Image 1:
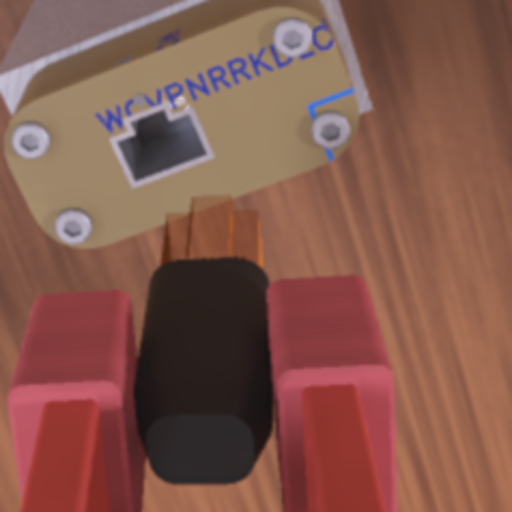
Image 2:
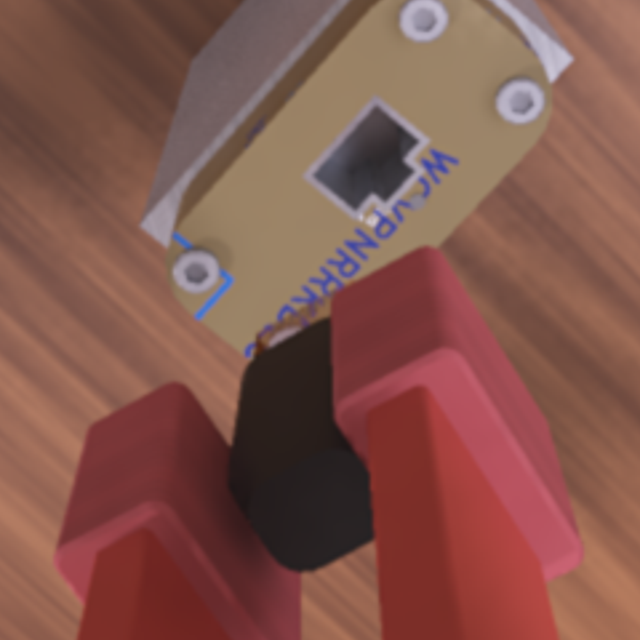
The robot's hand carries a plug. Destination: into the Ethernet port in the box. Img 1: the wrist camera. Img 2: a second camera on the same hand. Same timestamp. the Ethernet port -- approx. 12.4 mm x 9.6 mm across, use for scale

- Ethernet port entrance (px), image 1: (161, 148)
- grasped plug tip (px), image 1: (214, 232)
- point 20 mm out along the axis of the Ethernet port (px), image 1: (155, 202)
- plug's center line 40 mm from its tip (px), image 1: (201, 439)
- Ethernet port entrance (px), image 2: (365, 158)
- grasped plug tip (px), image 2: (320, 331)
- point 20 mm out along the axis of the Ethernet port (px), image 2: (371, 211)
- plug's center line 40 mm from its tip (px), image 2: (318, 502)
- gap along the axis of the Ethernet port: 37.2 mm
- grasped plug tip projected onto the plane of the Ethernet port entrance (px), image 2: (319, 212)
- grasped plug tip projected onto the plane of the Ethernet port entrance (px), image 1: (216, 125)
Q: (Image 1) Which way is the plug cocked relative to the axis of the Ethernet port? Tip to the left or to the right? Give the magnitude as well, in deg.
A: right, 1.3°
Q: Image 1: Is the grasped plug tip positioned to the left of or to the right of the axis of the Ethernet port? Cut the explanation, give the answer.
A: right
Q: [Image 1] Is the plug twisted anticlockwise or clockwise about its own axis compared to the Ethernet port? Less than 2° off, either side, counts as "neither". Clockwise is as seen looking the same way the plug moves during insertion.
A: clockwise
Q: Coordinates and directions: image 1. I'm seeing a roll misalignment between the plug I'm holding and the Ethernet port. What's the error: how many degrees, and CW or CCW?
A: 18.4° CW
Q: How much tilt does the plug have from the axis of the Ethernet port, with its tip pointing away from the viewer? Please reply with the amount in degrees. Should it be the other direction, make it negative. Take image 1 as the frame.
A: -4.0
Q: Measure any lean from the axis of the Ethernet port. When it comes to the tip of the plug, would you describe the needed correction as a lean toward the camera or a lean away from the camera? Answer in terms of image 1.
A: Away
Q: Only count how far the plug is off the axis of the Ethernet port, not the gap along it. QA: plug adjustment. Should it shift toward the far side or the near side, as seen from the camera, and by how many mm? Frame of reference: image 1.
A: Far side, 4.4 mm
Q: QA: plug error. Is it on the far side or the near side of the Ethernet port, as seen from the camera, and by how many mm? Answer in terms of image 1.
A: Near side, 4.4 mm
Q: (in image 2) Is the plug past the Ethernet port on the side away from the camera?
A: Yes
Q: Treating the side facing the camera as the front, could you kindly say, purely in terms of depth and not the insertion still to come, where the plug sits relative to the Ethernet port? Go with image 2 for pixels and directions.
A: Behind it
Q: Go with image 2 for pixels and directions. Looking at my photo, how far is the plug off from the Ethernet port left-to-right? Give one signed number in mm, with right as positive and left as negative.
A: -6.2 mm
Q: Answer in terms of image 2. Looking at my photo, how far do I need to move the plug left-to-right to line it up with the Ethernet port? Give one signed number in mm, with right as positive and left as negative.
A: +6.2 mm
